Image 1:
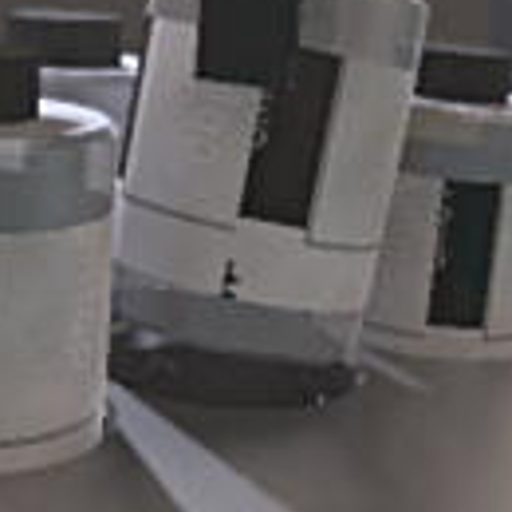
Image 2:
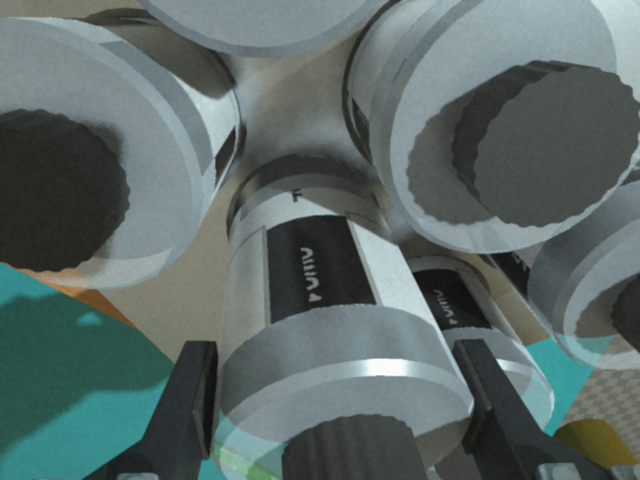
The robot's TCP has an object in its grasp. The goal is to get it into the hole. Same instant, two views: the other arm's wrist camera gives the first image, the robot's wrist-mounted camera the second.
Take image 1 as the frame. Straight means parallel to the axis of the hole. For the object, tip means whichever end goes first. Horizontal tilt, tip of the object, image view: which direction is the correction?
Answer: Right
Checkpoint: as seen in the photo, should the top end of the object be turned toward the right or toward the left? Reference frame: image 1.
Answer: left
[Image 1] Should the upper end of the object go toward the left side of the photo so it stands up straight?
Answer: Yes
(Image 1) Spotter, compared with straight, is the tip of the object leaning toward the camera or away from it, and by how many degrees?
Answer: Toward the camera, 5°
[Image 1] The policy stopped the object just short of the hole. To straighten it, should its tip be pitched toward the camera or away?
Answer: Its tip should be pitched away from the camera.
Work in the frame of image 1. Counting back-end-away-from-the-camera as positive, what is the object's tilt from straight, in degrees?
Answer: 5 degrees
